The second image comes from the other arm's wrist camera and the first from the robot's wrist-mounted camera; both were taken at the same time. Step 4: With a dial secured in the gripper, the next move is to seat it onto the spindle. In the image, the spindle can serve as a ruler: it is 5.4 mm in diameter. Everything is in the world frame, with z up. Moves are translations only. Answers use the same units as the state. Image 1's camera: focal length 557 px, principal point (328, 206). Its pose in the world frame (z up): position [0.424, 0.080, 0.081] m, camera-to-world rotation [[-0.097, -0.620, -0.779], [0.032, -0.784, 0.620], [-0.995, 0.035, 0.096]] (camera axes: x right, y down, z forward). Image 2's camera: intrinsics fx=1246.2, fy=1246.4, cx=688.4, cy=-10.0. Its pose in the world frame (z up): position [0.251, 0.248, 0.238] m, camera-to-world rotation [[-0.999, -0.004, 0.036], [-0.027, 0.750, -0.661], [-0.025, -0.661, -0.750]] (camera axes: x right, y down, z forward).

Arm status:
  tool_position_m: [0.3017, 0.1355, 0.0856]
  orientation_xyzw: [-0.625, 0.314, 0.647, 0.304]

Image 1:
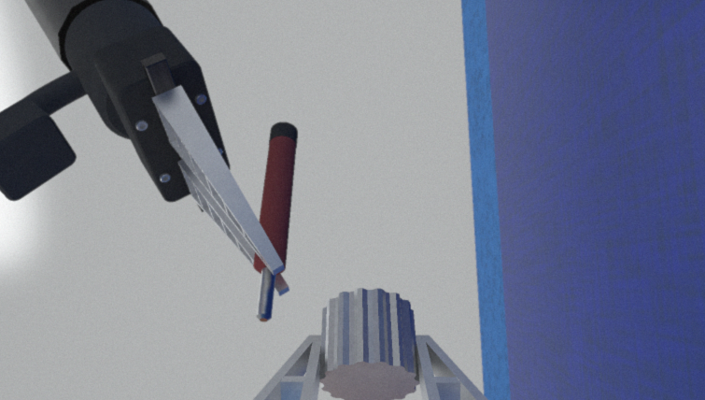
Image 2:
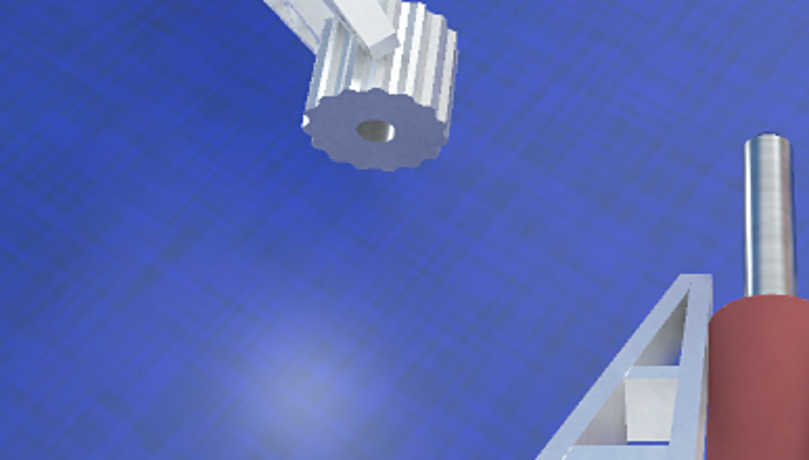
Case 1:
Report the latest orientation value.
[-0.625, 0.314, 0.647, 0.304]
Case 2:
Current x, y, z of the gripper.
[0.3017, 0.1355, 0.0856]
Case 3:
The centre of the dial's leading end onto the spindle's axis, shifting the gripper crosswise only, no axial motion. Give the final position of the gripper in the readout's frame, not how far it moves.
[0.2446, 0.1353, 0.1243]
